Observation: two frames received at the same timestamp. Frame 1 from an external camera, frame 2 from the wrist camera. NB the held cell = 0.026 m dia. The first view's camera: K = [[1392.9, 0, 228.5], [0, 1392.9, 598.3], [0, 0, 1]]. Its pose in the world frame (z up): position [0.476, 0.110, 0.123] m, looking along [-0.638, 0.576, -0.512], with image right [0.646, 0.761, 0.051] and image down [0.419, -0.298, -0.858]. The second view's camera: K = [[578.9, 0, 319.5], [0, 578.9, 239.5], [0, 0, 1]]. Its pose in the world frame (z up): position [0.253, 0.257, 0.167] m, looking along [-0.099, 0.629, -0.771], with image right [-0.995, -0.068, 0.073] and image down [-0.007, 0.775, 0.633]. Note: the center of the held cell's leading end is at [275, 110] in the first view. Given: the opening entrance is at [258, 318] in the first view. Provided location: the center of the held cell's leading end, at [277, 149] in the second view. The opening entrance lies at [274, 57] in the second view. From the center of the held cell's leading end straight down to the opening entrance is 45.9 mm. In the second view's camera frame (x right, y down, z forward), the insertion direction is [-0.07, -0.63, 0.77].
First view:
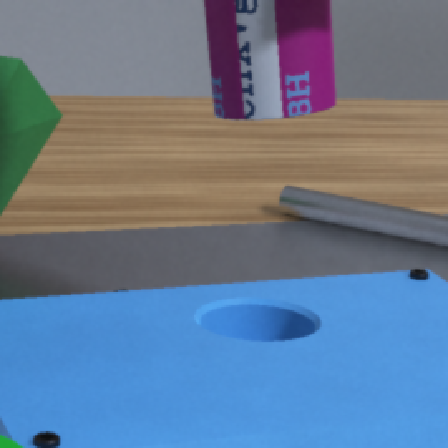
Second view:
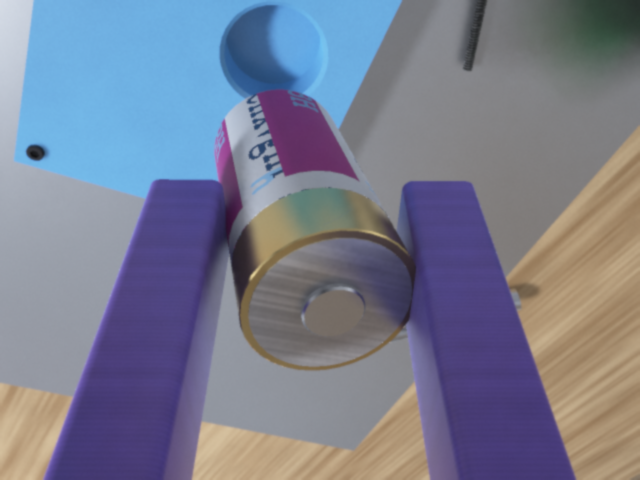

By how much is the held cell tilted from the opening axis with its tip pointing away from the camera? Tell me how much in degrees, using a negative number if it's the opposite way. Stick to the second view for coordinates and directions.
+4.0

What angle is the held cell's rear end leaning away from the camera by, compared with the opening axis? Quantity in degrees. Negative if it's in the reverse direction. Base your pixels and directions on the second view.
-4.0

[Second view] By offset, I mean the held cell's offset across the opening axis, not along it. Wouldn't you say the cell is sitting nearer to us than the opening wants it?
No

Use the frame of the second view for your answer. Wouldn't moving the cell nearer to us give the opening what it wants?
Yes

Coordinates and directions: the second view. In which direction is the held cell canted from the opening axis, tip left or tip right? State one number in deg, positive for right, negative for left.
-8.0

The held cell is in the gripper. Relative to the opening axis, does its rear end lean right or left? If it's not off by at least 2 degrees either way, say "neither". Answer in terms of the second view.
right
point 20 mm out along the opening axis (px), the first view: [263, 232]
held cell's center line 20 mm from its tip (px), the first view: [267, 8]
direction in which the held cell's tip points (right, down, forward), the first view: [0.09, 0.88, 0.46]
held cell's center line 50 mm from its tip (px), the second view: [332, 307]
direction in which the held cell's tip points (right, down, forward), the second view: [-0.21, -0.57, 0.80]
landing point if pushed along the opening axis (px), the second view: [274, 62]
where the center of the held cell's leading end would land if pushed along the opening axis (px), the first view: [261, 317]

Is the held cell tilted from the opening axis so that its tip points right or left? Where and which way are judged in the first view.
right

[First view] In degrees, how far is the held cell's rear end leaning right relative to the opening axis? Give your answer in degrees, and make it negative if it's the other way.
-8.5
